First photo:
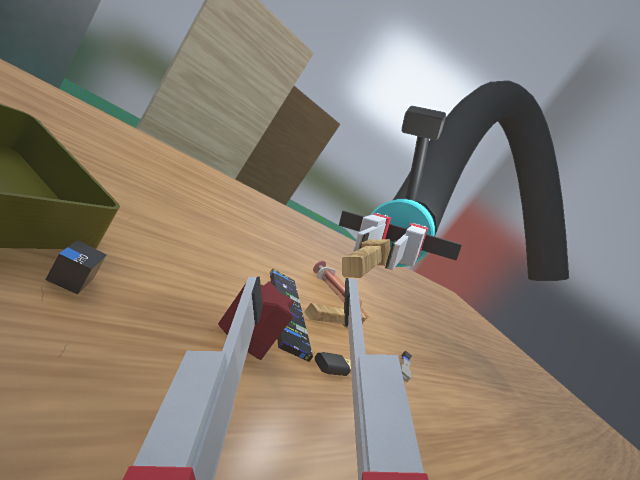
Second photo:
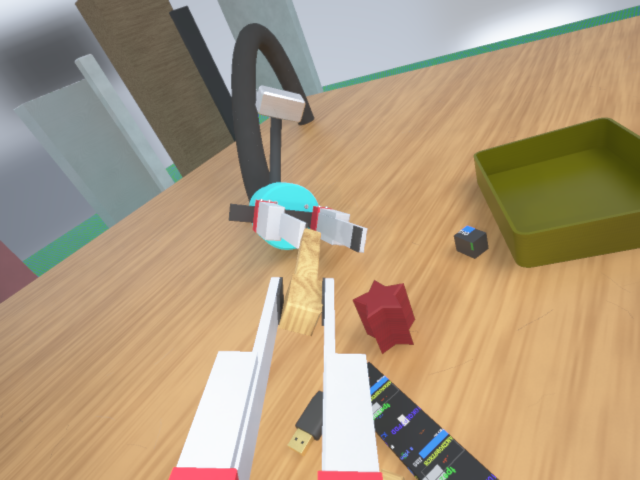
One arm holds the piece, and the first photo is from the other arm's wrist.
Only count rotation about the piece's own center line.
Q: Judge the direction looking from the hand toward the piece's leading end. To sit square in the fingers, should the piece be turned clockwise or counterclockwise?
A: counterclockwise
